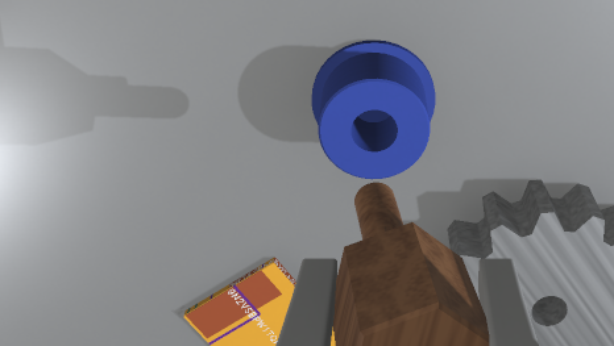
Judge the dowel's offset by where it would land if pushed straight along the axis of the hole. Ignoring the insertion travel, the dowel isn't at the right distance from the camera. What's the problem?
It's too far from the camera.
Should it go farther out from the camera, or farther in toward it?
Farther in toward the camera, 3 mm.
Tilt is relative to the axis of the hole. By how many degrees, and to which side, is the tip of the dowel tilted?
7° to the left
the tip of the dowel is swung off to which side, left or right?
left
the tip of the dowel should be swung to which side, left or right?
right
